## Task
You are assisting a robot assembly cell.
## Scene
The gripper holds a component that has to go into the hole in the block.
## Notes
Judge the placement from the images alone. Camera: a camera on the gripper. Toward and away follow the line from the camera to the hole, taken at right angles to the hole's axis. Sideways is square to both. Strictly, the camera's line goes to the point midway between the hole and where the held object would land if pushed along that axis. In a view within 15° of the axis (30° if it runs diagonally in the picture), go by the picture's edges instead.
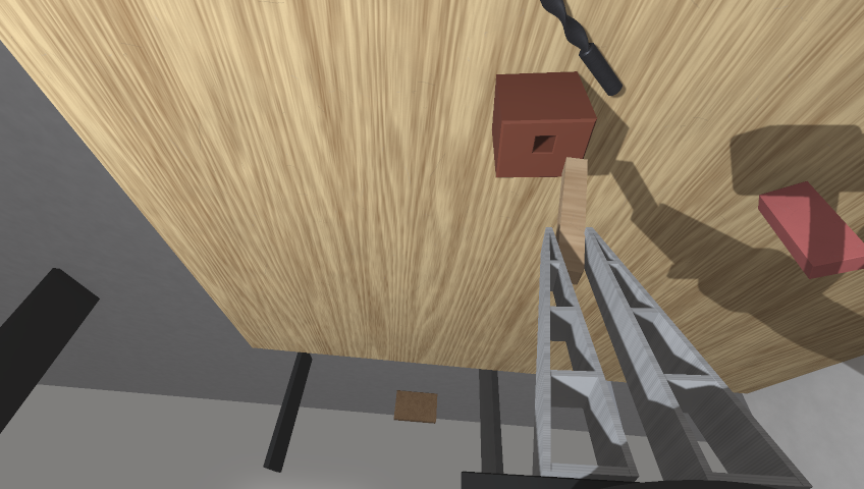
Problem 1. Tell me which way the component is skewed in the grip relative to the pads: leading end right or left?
Right
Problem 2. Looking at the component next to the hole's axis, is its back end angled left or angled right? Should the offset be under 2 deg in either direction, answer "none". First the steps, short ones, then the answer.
Leading end at [574, 165]
50 mm back along its center line: [570, 221]
If it were straight, that would be at [592, 223]
The difference has a component of 20.2 px left
At about 1.95 px/mm, that's 20.2 / 1.95 = 10.4 mm
Its back end leans asin(10.4 / 50) = 12° that way, so its leading end points right
Answer: Left
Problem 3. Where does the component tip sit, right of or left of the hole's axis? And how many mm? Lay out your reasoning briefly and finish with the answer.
Leading end at [574, 165], hole at [544, 144]
Gap along the axis ≈ 21.6 mm
Pushed straight in, it lands at [568, 145]
Its miss has a component of 23.1 px right
Scale that way ≈ 1.59 px/mm
Offset = 23.1 / 1.59 = 14.5 mm
Answer: Right, 14.5 mm
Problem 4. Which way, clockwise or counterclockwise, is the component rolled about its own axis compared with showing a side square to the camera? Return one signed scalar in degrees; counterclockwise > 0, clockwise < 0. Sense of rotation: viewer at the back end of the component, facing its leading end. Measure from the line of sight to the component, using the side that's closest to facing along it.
-11
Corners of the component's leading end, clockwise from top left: [567, 157], [585, 159], [581, 173], [563, 170]
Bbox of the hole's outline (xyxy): [532, 136, 556, 153]
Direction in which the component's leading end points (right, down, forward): [0.28, -0.76, 0.59]
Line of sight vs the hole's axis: 38 deg
